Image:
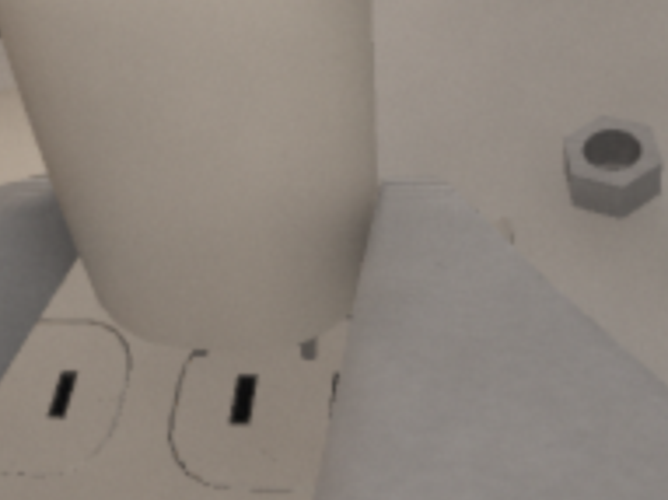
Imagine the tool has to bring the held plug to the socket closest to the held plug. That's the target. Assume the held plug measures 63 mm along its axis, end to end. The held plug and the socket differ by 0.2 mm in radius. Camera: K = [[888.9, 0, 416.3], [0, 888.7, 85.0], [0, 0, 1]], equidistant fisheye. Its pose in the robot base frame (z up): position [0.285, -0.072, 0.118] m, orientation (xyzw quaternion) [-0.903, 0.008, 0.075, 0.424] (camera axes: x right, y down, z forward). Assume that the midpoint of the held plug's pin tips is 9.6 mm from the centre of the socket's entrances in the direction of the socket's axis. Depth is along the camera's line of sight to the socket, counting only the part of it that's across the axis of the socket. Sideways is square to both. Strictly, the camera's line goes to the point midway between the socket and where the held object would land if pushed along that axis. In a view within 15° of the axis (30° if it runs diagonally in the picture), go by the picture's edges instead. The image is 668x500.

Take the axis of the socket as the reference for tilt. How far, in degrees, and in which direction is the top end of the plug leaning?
8° to the right
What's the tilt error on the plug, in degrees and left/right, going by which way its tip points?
8° left
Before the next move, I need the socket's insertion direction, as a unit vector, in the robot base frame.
[0.00, 0.00, -1.00]
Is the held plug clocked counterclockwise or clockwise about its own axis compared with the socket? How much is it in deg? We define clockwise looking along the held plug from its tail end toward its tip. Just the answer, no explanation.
2° counterclockwise
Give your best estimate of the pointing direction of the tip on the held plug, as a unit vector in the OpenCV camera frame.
[0.00, 0.78, 0.63]
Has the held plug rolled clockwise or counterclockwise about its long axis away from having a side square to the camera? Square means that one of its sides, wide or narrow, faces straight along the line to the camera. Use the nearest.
Clockwise
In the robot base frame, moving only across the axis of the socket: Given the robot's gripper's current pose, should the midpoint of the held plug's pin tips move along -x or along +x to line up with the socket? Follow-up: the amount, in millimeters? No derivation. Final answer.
2 mm +x
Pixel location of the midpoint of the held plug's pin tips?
(257, 338)
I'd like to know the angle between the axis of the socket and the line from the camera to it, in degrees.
34
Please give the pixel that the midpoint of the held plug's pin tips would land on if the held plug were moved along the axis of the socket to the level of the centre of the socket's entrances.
(278, 381)
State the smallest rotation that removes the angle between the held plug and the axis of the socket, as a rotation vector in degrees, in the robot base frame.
[1, -8, 0]
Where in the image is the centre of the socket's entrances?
(292, 398)
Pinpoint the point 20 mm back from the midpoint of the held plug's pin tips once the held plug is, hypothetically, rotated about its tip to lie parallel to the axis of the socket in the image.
(204, 227)
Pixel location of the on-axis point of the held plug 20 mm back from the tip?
(232, 225)
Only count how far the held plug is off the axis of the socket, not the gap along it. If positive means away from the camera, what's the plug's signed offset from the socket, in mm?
+3 mm
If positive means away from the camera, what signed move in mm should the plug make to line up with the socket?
-3 mm
